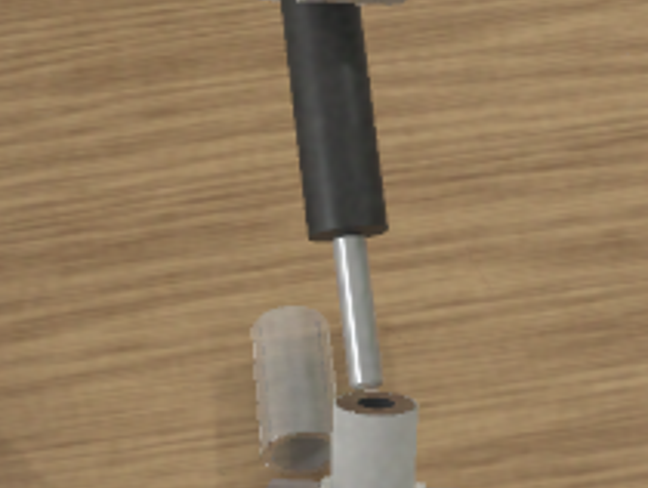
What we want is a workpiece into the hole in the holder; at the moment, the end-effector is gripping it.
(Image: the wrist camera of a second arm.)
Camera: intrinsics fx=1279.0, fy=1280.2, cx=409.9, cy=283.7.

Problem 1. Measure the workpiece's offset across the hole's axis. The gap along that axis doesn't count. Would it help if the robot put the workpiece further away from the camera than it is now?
Yes
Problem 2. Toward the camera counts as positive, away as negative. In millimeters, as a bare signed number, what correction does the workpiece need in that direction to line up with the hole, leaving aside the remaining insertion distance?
-3
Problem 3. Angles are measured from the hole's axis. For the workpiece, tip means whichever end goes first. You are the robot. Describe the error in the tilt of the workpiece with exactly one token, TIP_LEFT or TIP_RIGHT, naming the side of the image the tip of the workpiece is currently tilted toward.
TIP_RIGHT
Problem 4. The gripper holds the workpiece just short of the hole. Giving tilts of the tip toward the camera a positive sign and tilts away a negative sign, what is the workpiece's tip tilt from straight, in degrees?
+19°
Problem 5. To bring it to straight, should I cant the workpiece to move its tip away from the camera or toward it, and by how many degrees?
Tip away from the camera, 19°
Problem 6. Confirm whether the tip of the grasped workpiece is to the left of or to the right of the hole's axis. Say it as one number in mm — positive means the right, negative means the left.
-1
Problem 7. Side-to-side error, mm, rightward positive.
-1 mm
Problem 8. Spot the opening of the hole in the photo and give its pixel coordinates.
(375, 403)
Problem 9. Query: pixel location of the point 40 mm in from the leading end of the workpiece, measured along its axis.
(326, 51)
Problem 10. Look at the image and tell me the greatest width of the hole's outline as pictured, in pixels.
39 px
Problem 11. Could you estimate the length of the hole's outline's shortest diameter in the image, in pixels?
11 px
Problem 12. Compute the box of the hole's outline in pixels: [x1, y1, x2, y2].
[356, 397, 395, 409]
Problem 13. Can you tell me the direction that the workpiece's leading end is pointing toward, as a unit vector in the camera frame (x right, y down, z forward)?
[0.13, 0.98, -0.13]
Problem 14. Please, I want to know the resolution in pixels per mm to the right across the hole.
8.6
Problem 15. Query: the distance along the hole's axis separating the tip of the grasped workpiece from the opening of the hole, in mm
3 mm
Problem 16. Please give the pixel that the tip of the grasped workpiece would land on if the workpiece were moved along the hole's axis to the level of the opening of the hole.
(366, 410)
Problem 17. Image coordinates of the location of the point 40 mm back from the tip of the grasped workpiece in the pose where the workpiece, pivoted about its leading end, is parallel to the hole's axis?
(381, 31)
